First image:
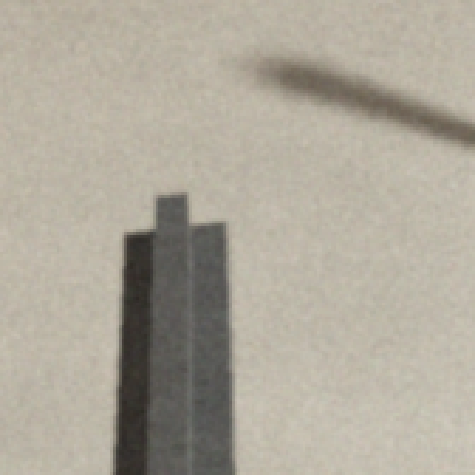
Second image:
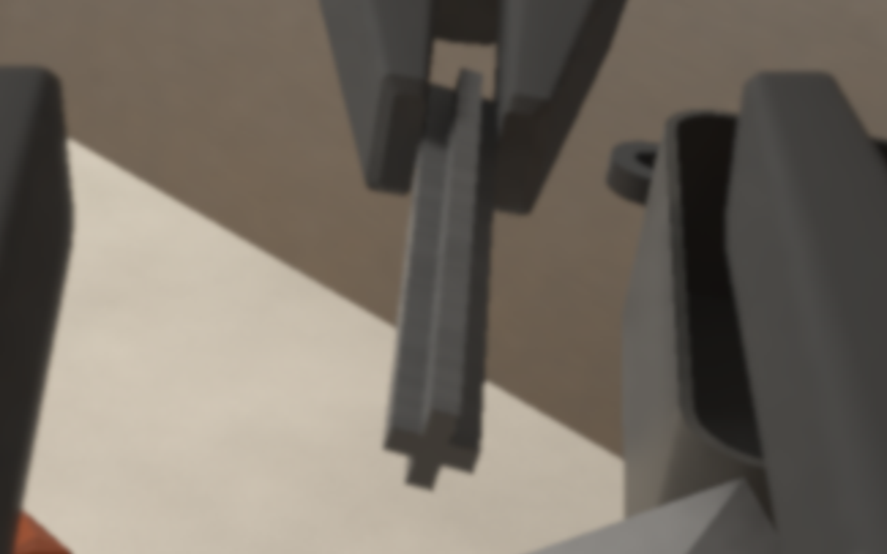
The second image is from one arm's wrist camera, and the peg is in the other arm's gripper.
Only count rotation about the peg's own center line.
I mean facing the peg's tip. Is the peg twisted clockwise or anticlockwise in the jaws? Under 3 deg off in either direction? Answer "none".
clockwise

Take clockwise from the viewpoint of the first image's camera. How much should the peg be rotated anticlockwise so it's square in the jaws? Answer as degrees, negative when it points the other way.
-7

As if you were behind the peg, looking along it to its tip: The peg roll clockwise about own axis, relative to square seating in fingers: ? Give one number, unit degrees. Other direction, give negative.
-7

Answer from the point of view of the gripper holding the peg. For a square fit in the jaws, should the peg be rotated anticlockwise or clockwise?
clockwise
